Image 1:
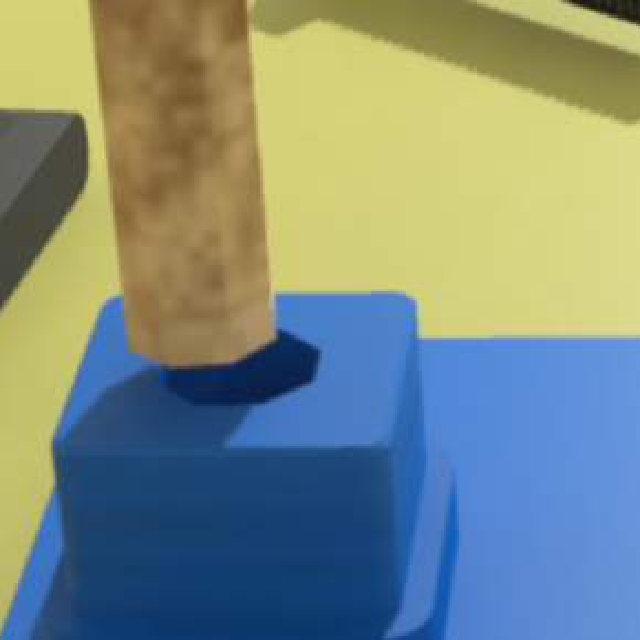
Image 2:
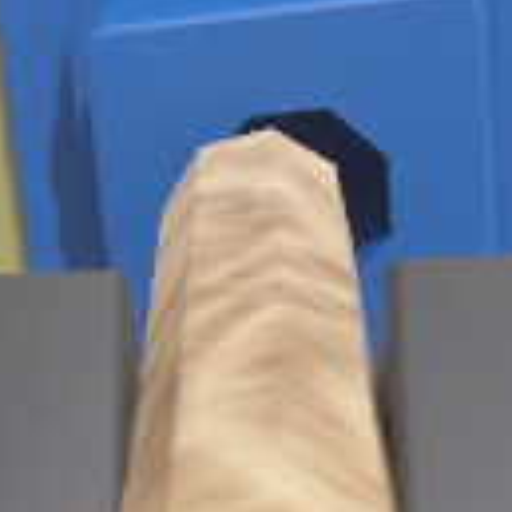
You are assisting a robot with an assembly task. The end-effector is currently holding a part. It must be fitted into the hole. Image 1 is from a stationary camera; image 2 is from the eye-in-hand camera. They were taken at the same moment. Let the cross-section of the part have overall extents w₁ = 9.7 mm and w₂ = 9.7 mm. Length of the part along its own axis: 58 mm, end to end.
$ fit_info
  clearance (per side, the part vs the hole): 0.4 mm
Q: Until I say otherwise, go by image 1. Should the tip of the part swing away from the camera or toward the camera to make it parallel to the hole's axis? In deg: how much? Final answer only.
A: 0.0 degrees
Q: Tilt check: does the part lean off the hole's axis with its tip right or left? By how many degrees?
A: 0.0 degrees
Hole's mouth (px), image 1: [238, 366]
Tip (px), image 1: [201, 330]
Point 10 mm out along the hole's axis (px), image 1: [226, 230]
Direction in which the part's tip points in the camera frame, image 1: [0.07, 0.85, 0.52]
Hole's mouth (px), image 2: [296, 206]
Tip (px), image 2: [256, 222]
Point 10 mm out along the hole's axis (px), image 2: [299, 253]
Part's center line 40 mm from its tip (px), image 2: [260, 486]
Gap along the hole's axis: 2.7 mm
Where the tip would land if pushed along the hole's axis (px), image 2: [256, 210]
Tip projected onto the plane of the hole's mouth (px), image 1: [205, 366]
